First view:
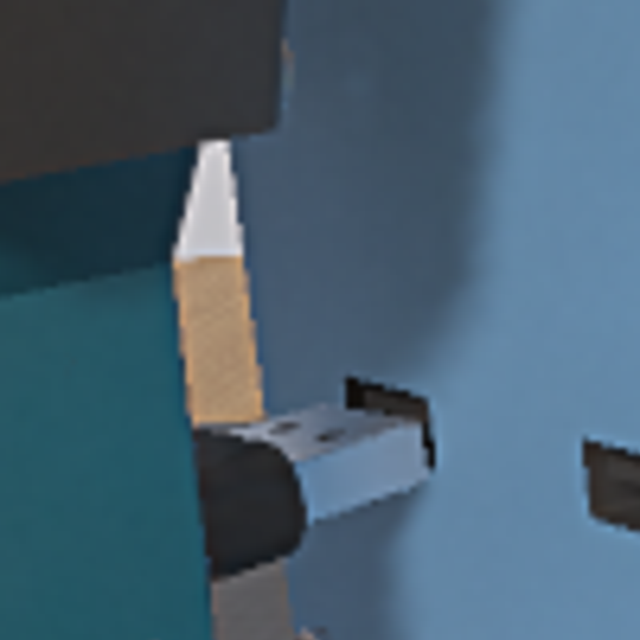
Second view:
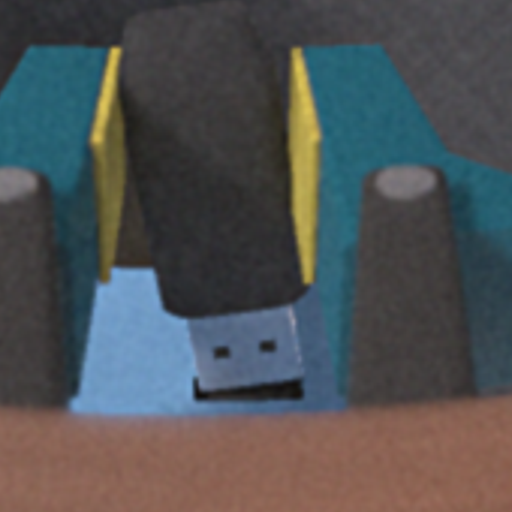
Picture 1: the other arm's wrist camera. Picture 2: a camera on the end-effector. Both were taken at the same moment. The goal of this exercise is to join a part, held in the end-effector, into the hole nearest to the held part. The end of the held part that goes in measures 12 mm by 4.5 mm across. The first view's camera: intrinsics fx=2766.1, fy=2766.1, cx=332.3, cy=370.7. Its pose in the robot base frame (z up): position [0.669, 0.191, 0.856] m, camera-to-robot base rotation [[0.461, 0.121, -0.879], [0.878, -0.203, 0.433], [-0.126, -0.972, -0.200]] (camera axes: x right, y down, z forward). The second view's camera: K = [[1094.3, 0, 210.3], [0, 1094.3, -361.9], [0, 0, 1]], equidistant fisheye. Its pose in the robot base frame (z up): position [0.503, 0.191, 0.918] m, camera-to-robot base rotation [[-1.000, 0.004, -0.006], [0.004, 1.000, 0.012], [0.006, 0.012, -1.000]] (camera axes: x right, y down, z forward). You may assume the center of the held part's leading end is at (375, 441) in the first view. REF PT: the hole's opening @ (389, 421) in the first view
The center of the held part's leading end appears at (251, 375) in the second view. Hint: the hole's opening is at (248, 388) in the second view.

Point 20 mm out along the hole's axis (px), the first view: (133, 483)
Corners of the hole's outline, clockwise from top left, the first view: (342, 374), (428, 397), (437, 471), (351, 444)
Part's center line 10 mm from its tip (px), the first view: (262, 479)
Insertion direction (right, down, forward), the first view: [0.88, -0.20, 0.43]
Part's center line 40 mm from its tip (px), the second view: (196, 80)
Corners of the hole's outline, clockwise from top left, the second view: (193, 375), (301, 373), (305, 399), (193, 402)
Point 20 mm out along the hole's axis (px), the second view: (250, 254)
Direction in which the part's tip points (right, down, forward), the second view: [0.15, 0.99, -0.02]
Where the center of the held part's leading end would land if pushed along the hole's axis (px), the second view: (251, 381)
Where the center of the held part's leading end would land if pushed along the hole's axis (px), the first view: (388, 438)

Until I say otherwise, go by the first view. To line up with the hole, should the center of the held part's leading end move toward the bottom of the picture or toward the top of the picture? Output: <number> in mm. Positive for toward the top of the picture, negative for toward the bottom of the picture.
1

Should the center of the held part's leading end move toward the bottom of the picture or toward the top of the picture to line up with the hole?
Up

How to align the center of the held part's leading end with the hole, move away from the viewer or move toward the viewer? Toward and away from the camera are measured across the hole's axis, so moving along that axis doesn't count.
Toward

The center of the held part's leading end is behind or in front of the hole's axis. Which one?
Behind

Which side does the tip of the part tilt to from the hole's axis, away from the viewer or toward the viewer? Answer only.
Away

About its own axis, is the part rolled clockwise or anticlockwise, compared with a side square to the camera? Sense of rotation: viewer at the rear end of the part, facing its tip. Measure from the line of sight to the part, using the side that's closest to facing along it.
Clockwise
